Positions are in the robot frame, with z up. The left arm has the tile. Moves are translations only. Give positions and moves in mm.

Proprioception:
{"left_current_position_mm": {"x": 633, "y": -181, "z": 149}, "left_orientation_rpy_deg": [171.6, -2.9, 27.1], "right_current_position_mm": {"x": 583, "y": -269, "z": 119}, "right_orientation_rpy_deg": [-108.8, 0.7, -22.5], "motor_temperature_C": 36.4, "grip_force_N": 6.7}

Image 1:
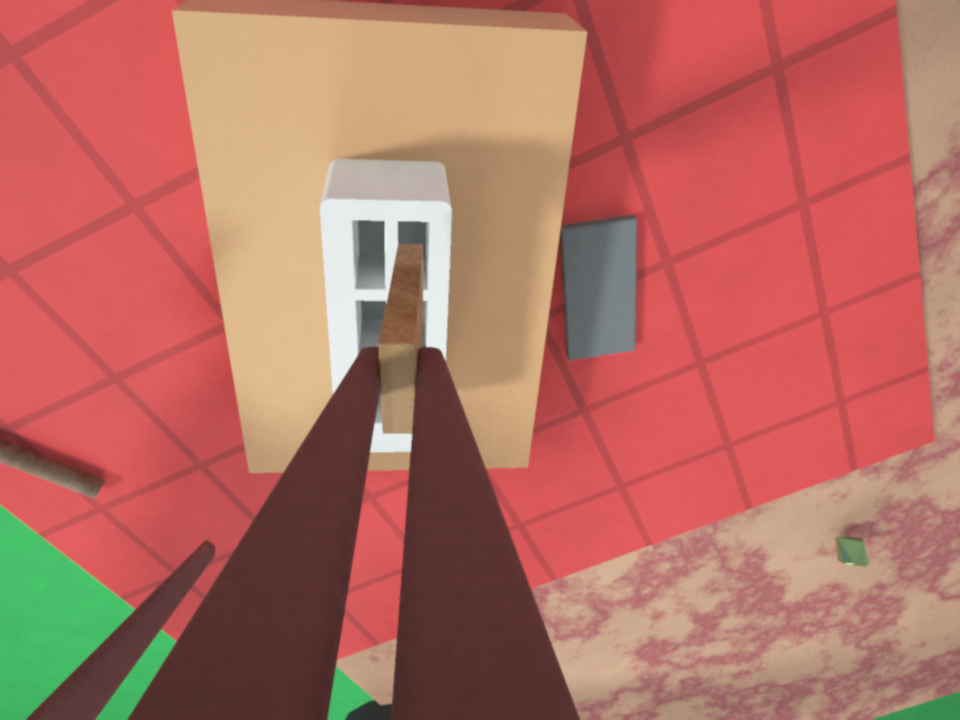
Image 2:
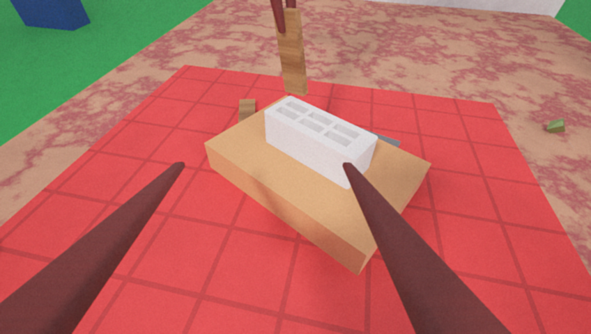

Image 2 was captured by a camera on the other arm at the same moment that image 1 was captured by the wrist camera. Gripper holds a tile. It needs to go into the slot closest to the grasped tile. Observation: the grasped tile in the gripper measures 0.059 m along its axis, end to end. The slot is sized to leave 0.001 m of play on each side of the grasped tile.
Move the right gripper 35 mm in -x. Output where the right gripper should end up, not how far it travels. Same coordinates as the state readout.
{"x": 548, "y": -269, "z": 119}
